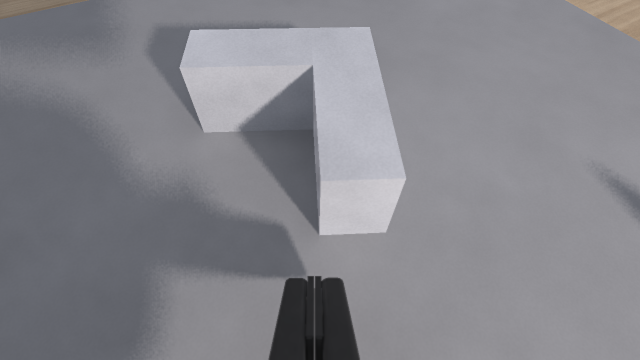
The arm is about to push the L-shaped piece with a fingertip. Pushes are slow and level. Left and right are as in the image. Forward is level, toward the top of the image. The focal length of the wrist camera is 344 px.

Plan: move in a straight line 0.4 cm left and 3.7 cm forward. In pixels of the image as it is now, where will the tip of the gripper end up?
(305, 186)

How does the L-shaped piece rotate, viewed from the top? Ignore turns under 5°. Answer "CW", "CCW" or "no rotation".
no rotation
